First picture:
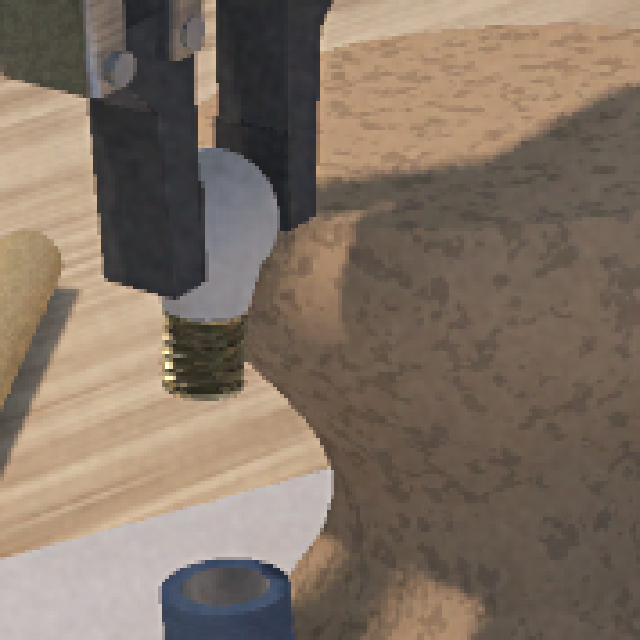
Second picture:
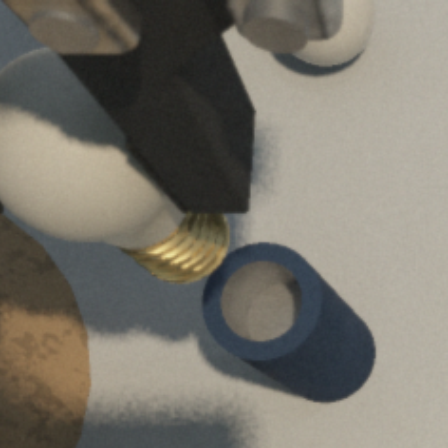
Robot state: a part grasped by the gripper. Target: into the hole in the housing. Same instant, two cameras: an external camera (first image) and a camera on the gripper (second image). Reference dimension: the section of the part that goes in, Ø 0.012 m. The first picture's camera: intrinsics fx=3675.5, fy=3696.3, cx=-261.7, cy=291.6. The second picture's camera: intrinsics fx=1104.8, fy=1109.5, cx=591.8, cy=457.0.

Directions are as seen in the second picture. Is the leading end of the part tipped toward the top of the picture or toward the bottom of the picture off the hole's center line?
Down
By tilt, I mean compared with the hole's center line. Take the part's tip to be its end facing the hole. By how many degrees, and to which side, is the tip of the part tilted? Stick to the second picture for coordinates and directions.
3° to the right
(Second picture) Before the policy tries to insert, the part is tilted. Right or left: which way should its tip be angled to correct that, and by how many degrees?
Left, 3 degrees
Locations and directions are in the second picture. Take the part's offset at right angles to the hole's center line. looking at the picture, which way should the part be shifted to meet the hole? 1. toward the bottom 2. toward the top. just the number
2
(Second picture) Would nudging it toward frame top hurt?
No
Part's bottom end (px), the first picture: (202, 386)
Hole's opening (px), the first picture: (224, 586)
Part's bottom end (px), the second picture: (185, 240)
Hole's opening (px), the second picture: (261, 300)
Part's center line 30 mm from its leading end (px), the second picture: (50, 119)
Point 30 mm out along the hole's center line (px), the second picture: (183, 236)
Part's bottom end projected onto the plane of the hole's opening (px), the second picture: (265, 305)
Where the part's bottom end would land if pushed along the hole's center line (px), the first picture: (218, 586)
